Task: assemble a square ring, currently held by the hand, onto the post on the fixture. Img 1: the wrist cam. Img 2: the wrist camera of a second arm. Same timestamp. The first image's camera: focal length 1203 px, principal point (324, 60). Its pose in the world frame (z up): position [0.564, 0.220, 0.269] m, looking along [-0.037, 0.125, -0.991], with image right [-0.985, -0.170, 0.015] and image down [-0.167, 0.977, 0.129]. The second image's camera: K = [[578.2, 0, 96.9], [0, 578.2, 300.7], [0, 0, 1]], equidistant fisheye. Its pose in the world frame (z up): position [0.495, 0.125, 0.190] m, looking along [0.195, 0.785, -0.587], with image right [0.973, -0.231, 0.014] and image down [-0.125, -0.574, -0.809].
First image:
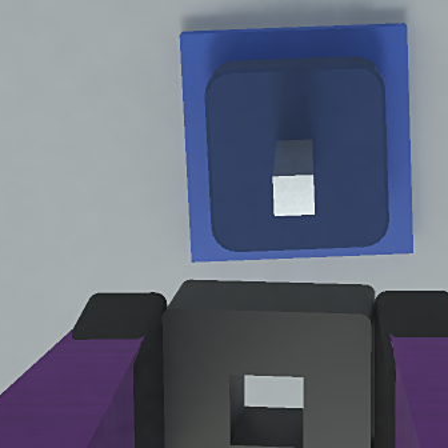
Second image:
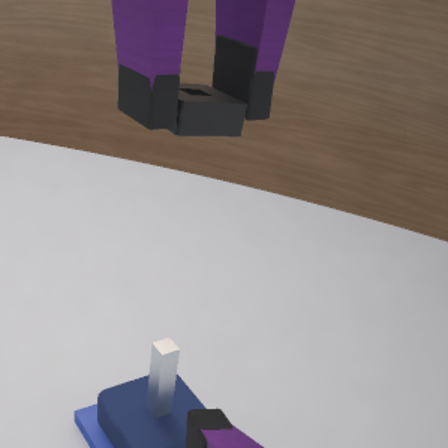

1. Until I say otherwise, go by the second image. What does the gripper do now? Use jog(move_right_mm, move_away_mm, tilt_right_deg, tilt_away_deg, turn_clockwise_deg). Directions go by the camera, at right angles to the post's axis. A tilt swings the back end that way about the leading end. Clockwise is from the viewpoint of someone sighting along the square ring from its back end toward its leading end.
jog(-0.4, -1.1, -5, -4, -2)
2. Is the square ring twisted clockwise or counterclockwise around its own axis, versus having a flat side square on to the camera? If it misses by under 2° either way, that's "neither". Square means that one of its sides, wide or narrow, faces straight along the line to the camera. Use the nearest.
counterclockwise
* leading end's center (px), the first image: (278, 374)
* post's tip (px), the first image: (293, 195)
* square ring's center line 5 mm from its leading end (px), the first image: (272, 392)
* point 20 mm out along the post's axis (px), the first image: (292, 224)
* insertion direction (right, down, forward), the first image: [-0.02, -0.13, 0.99]
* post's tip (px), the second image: (166, 346)
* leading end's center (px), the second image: (189, 124)
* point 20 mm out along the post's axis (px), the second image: (171, 301)
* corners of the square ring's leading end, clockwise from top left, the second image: (138, 113), (200, 114), (242, 137), (176, 136)
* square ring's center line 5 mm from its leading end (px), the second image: (192, 108)
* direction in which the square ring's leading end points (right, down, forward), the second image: [-0.11, 0.83, 0.54]
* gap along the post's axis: 0.082 m
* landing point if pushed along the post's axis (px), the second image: (167, 344)
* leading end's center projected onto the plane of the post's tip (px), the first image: (288, 199)
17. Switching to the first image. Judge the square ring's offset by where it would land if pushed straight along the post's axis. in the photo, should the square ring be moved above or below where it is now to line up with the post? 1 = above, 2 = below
1
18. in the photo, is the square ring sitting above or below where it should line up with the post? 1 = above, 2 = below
2
